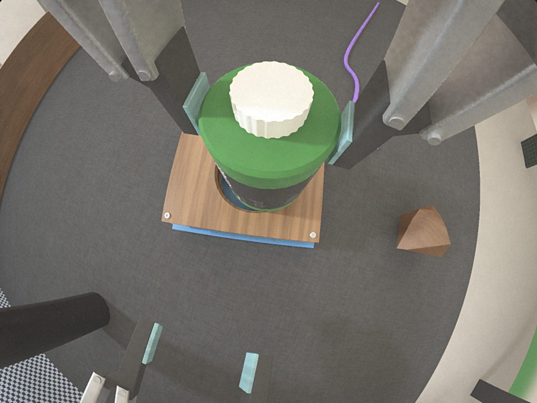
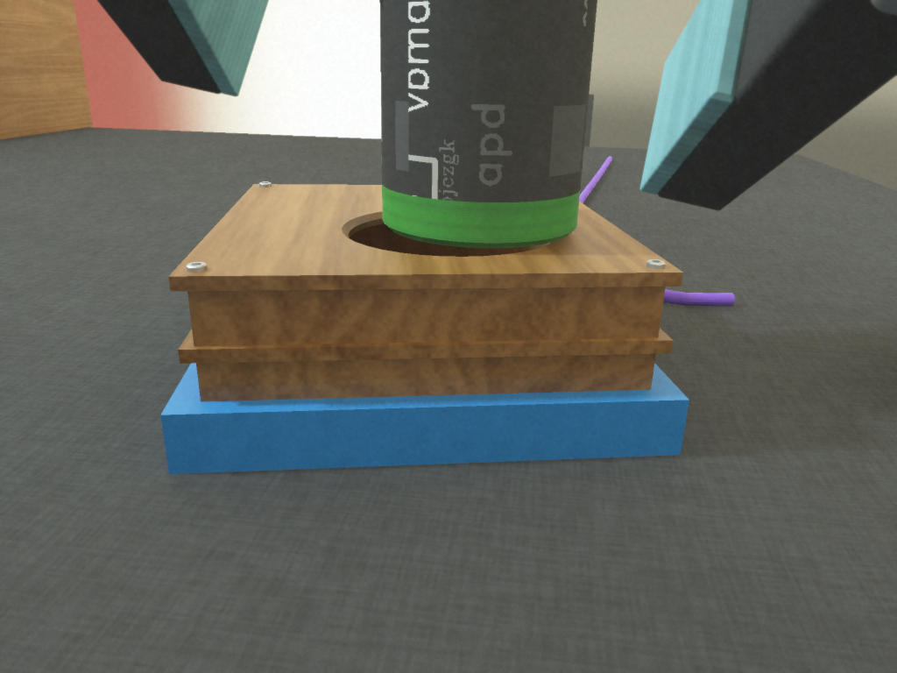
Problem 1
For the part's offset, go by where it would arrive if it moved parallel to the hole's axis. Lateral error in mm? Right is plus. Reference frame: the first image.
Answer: 8.8 mm

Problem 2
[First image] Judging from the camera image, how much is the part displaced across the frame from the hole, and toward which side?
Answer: 8.8 mm toward the right

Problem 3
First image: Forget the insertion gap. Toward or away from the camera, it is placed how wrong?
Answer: Too much toward the camera

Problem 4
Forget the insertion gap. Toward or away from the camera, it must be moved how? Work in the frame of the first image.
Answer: Away from the camera
